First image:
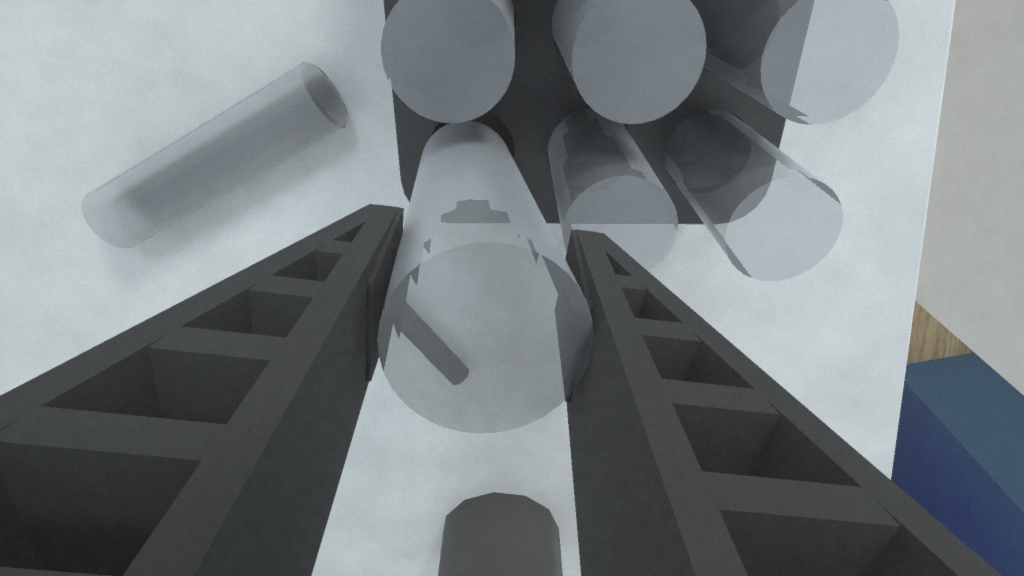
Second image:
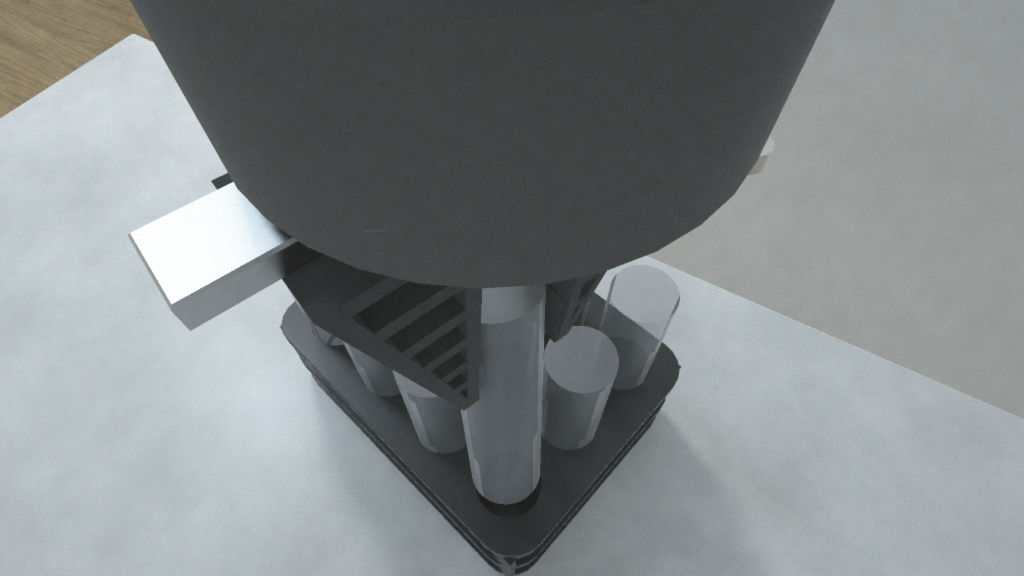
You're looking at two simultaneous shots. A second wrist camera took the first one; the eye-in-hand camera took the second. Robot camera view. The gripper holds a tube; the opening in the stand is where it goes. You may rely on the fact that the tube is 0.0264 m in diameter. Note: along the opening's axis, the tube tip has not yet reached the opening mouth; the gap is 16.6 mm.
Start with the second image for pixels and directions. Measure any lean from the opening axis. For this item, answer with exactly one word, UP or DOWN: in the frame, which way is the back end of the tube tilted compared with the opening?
UP
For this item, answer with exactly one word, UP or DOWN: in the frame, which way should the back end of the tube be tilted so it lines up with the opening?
DOWN
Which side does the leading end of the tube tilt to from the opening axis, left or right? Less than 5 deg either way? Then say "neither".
neither
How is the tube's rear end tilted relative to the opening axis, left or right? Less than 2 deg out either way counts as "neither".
neither
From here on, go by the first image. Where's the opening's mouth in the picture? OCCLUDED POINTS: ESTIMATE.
(472, 151)
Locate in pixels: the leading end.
(466, 166)
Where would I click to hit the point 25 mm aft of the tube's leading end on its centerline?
(468, 186)
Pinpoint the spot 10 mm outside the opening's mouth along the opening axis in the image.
(470, 161)
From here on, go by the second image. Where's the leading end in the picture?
(506, 471)
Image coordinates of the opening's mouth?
(508, 482)
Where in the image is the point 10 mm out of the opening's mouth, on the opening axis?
(508, 476)
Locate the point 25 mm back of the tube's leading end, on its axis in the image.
(503, 441)
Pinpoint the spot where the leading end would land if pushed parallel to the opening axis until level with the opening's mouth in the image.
(506, 483)
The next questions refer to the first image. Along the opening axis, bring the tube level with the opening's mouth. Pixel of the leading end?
(469, 149)
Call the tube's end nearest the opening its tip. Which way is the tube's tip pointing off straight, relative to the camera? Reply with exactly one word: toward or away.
away
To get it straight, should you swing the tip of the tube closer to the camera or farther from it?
closer
